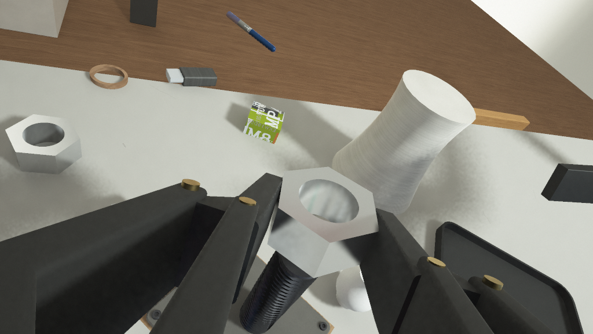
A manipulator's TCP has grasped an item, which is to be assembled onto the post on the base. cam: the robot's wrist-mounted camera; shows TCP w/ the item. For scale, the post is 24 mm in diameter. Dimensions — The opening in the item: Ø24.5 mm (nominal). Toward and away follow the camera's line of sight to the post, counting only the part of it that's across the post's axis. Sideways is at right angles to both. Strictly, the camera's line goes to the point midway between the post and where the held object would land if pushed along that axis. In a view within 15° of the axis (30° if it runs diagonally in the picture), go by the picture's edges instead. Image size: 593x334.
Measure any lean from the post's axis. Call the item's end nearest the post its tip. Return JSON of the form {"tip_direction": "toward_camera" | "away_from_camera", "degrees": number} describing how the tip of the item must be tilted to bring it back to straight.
{"tip_direction": "away_from_camera", "degrees": 9}
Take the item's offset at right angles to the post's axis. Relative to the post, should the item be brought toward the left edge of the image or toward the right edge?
It should be brought toward the right edge.
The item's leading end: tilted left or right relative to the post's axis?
Right
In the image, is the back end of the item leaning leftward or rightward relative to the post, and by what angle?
Leftward, 10°
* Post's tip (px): (303, 254)
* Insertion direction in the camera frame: [-0.31, 0.62, 0.72]
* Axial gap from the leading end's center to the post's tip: 1.7 cm
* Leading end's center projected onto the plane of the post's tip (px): (301, 251)
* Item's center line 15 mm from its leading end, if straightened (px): (327, 216)
